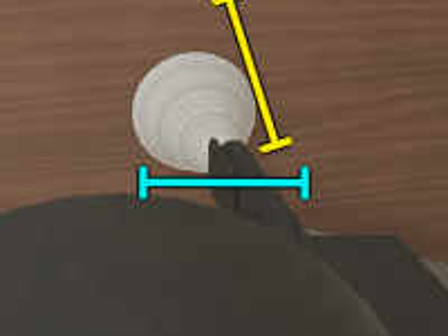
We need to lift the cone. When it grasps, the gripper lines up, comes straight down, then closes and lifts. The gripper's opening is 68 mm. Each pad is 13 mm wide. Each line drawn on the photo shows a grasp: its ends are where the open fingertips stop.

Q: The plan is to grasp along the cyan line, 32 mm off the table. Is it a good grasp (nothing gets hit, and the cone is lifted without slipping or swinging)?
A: No.
